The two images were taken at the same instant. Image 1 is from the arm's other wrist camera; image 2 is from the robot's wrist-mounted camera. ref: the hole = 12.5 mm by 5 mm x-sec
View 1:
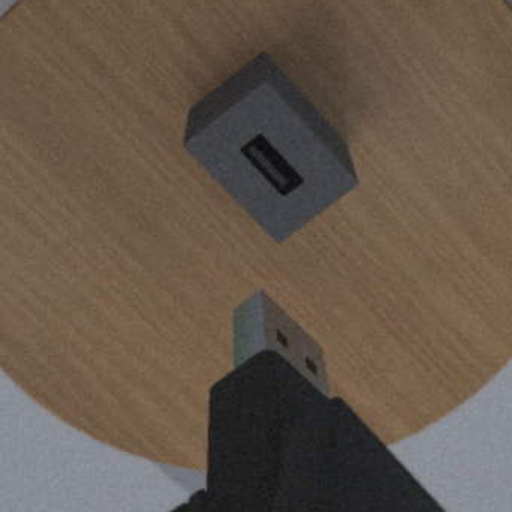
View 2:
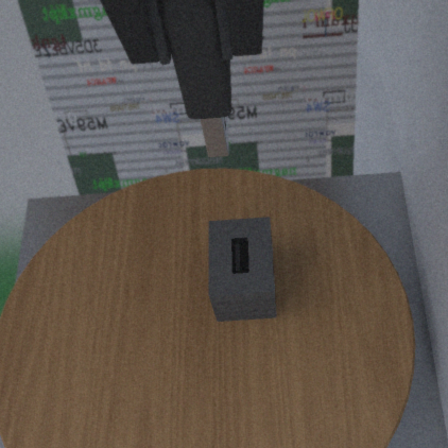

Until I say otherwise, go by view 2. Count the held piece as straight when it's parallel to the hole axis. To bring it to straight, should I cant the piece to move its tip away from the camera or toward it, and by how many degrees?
Tip toward the camera, 2°

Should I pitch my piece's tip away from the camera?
No.

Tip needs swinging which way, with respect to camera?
Toward the camera.

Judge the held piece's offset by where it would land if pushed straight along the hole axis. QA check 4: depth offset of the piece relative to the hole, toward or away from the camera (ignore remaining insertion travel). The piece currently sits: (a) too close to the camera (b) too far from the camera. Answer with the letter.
b

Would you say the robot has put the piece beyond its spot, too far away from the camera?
Yes
